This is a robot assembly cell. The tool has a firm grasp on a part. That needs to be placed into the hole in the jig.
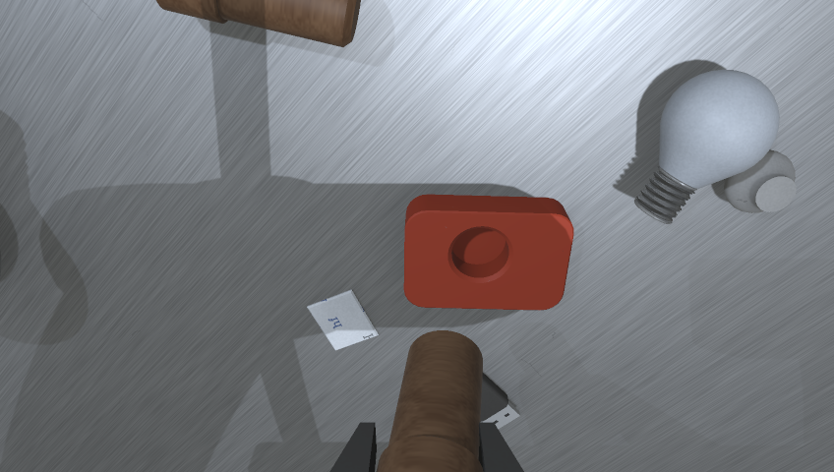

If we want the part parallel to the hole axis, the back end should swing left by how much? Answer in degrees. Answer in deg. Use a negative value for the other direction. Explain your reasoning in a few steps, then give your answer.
Leading end at (446, 354)
30 mm back along its center line: (433, 448)
If it were straight, that would be at (450, 446)
The difference has a component of 16.8 px left
At about 4.64 px/mm, that's 16.8 / 4.64 = 3.6 mm
Its back end leans asin(3.6 / 30) = 7° that way, so its leading end points right
Final answer: -7
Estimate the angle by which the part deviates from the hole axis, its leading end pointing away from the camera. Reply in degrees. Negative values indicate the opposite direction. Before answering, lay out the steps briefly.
Leading end at (446, 354)
30 mm back along its center line: (433, 448)
If it were straight, that would be at (450, 446)
The difference has a component of 2.2 px away from the camera
At about 3.31 px/mm, that's 2.2 / 3.31 = 0.7 mm
Its back end leans asin(0.7 / 30) = 1° that way, so its leading end points towards the camera
Final answer: -1
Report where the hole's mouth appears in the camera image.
(480, 255)
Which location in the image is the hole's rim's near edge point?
(478, 230)
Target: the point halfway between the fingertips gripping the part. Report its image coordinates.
(427, 434)
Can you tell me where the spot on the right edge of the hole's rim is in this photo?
(509, 252)
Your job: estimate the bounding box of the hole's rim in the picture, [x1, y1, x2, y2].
[451, 230, 509, 279]
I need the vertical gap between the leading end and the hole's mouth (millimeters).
51.1 mm
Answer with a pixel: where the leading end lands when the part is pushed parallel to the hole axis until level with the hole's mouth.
(441, 256)
